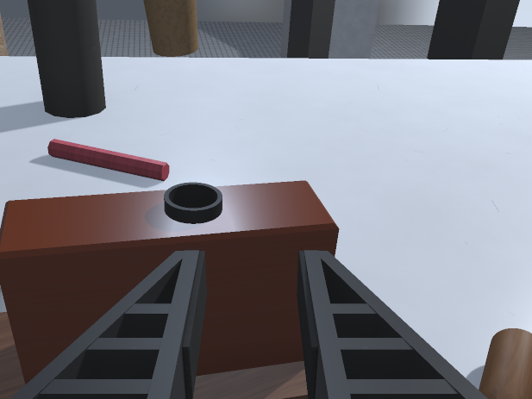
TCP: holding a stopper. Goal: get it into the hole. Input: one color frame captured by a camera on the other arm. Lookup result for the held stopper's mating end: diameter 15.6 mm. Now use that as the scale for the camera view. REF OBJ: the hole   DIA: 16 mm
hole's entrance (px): (193, 195)
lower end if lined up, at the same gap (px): (191, 63)
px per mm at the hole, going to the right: 3.1
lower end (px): (175, 49)
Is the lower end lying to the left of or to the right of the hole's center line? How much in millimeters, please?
left, 5 mm
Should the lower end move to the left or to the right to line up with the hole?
right
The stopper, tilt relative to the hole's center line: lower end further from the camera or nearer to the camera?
further
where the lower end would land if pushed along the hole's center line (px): (179, 175)
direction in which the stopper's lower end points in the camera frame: [0.03, 0.79, 0.62]
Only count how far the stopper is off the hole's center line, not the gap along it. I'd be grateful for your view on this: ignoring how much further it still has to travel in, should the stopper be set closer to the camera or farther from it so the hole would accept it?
closer
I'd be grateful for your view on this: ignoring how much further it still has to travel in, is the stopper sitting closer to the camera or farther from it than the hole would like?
farther
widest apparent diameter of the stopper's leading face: 45 px
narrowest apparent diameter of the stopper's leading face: 14 px
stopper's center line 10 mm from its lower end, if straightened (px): (174, 14)
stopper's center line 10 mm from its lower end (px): (171, 14)
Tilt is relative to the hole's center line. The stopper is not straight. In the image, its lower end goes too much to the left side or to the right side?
right
